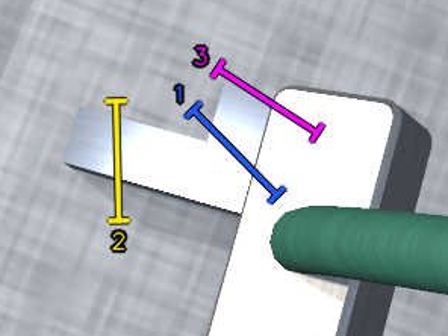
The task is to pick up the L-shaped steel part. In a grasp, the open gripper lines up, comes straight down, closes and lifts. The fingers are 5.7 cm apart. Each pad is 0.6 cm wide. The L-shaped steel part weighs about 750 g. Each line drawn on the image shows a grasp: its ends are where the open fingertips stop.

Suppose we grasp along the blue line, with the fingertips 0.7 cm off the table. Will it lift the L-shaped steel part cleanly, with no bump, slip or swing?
No.
